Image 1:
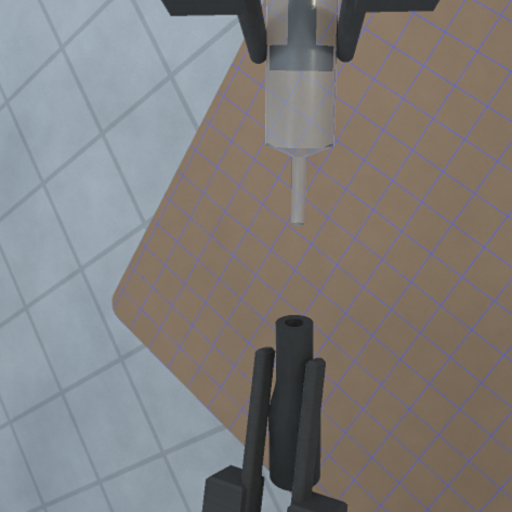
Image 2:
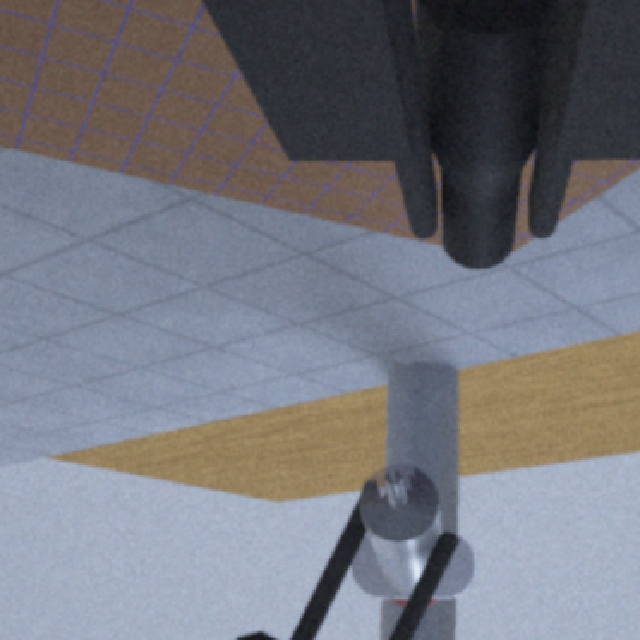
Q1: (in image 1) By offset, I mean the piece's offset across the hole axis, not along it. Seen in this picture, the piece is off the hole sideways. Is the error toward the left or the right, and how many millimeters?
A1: Toward the right, 1.1 mm
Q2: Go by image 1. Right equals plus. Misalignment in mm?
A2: 1.1 mm
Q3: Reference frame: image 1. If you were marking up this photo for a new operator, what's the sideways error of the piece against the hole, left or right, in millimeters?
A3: Right, 1.1 mm
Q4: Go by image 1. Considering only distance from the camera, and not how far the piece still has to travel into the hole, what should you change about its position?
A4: Move it farther from the camera
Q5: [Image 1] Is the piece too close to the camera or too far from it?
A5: Too close
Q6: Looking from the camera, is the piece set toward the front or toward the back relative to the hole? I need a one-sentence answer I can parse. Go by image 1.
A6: It is set toward the front.
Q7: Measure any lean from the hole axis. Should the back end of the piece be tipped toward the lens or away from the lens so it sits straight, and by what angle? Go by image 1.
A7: Toward the lens, 3°
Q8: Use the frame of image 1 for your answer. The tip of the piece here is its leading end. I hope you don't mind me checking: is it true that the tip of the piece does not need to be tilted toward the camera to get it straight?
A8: Yes
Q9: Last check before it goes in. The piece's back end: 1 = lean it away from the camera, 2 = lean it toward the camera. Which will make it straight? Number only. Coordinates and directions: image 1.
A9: 2
